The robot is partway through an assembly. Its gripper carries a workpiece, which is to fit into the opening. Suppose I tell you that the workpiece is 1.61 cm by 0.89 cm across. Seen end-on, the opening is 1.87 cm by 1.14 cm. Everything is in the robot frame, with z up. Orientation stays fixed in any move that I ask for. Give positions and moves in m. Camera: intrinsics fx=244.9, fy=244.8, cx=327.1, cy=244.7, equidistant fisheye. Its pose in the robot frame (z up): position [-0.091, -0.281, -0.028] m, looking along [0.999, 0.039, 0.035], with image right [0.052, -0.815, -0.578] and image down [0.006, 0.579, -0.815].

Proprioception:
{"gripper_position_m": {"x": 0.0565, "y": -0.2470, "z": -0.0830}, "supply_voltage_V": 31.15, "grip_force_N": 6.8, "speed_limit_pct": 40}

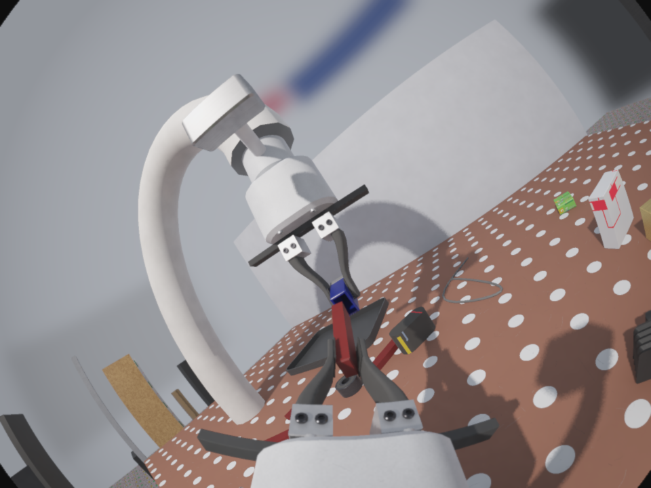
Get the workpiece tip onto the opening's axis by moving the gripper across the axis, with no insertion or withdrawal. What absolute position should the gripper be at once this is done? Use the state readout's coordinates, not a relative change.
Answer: {"x": 0.0555, "y": -0.2522, "z": -0.0817}
